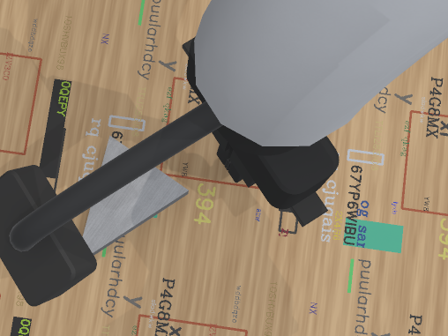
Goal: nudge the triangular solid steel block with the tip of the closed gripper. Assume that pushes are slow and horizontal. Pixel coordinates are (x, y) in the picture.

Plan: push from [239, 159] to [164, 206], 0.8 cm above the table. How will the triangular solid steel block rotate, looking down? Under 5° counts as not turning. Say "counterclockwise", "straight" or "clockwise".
clockwise
